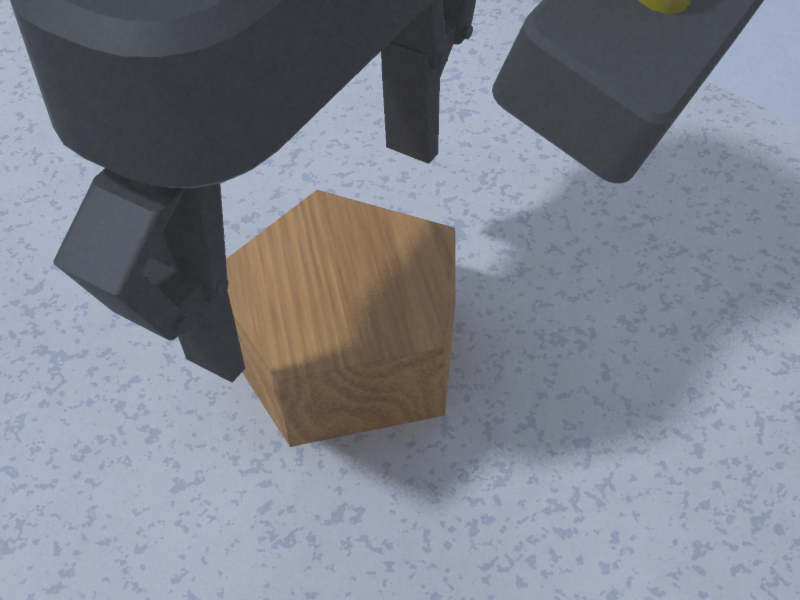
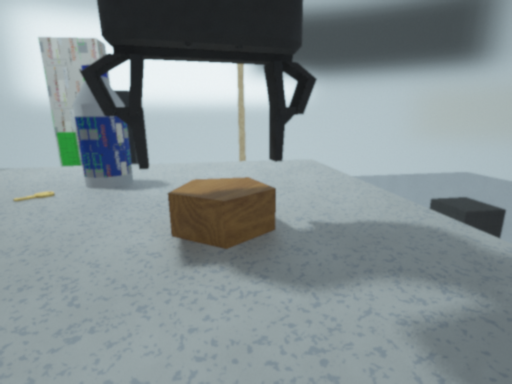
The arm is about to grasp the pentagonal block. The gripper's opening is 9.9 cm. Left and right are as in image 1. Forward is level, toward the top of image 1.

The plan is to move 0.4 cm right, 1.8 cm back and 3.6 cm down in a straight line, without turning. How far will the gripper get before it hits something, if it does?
About 2.2 cm
